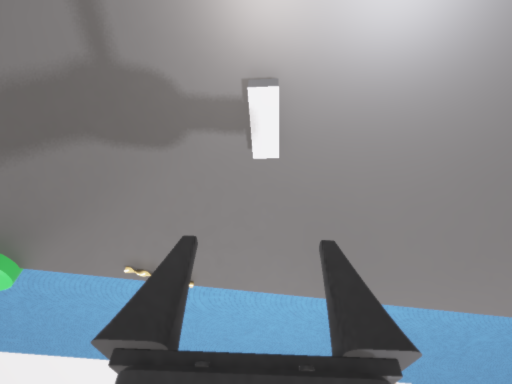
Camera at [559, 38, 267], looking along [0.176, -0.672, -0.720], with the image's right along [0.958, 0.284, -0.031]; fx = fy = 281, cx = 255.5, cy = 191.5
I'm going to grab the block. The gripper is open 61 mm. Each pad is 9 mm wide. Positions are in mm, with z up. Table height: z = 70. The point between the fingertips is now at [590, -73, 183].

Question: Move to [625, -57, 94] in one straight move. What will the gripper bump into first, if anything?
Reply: Nothing

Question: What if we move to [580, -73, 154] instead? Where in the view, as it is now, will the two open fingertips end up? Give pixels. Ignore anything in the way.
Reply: [188, 194] and [296, 197]

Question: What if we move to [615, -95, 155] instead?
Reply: [238, 231] and [334, 234]

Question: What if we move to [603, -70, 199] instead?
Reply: [218, 269] and [352, 274]

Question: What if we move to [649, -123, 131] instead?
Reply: [274, 236] and [352, 239]
